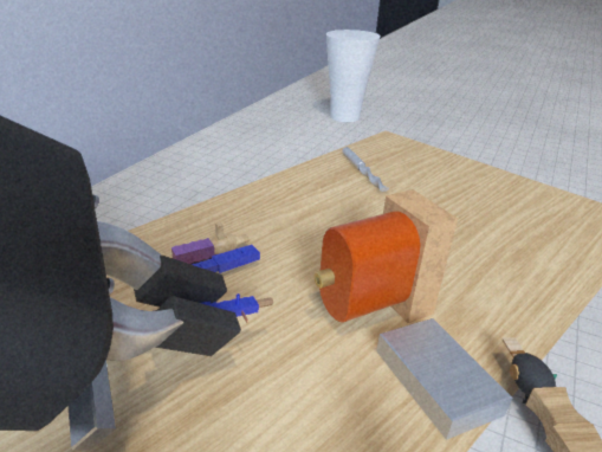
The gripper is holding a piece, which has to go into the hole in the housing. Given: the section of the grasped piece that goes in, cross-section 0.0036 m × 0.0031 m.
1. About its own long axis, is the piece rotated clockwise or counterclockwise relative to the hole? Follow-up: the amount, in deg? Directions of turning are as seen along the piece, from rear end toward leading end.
Can't tell exactly from this view: somewhere between 55° clockwise and 10° counterclockwise. A closer look or another angle would help.
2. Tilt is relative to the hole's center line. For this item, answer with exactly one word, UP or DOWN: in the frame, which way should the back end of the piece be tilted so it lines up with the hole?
DOWN
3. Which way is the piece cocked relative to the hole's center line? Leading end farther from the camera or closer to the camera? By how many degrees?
farther, 3°
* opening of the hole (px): (317, 280)
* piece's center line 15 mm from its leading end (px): (238, 307)
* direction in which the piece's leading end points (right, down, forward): [0.90, -0.12, 0.42]
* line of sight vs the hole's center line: 64°
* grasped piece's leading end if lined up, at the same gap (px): (272, 293)
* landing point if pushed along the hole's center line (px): (316, 287)
